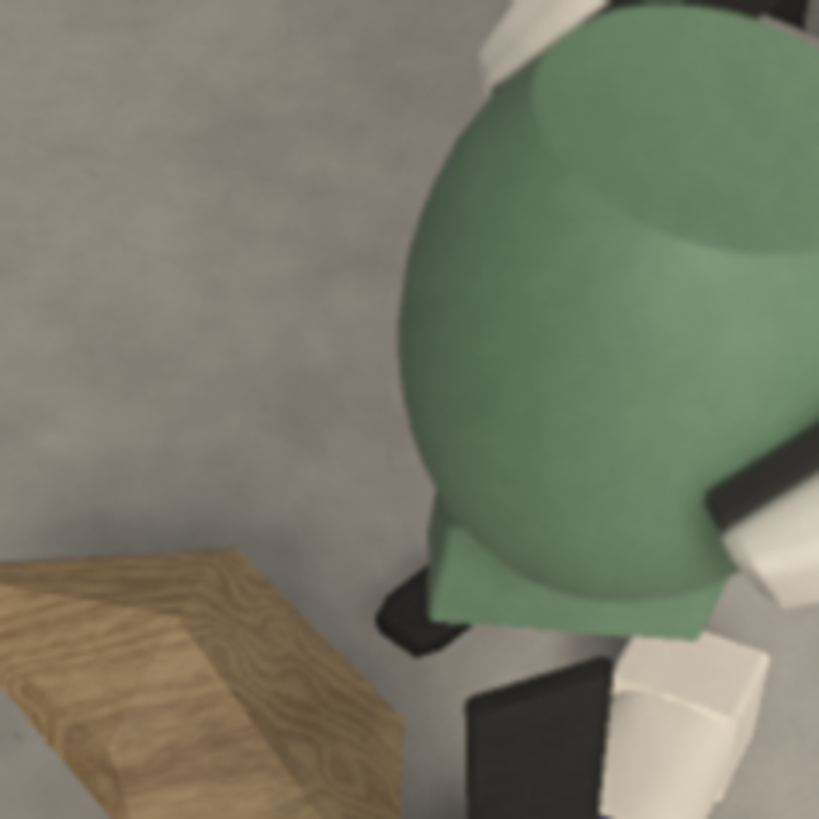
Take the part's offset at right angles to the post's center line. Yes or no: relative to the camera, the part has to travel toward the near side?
No

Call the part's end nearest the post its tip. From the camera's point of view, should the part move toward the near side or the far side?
Toward the far side.

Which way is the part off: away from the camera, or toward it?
toward

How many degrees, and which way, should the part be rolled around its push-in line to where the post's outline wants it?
19.9° counterclockwise.

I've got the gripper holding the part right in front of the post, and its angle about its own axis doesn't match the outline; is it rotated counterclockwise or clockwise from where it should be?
It's rotated 19.9° clockwise from where it should be.

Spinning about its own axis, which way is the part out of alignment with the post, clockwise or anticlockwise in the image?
It's out clockwise.

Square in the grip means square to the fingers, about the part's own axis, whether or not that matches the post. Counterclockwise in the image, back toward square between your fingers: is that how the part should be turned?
Yes

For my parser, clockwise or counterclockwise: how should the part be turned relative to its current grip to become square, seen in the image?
counterclockwise

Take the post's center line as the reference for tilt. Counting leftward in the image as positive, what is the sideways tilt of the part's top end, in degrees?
-10.0°

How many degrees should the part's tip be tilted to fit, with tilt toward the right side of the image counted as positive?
10.0°

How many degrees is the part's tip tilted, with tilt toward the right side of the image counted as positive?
-10.0°

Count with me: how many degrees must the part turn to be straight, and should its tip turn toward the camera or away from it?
7.0 degrees, toward the camera.

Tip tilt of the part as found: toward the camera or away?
As found, the tip is tilted 7.0° away from the camera.

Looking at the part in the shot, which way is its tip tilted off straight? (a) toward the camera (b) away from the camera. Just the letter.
b

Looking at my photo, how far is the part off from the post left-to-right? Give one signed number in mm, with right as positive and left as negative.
+1.3 mm

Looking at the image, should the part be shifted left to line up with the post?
Yes

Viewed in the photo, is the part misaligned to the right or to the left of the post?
Right
